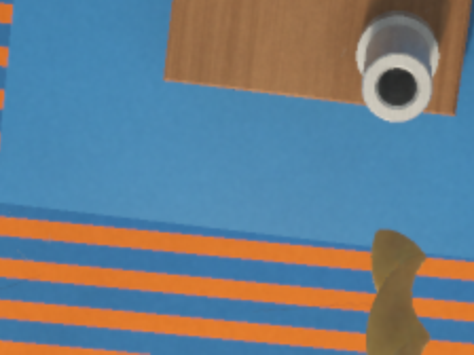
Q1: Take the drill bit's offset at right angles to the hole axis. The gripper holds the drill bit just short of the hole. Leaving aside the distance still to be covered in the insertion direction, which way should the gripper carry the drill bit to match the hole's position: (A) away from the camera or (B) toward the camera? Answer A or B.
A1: A

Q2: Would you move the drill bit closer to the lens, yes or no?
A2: No

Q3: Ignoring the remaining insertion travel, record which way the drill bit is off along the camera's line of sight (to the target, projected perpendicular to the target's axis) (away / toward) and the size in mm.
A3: Toward, 4.0 mm
